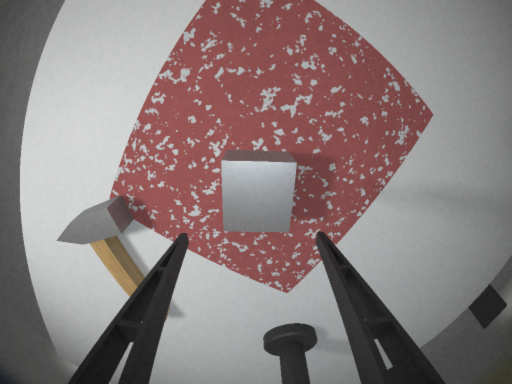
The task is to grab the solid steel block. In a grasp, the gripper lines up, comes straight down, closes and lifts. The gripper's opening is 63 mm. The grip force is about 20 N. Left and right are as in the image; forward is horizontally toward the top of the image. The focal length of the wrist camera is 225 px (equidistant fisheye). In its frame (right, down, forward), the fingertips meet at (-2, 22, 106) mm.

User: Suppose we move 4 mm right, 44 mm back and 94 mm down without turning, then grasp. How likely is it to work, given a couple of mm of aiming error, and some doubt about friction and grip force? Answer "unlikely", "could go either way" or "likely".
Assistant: could go either way
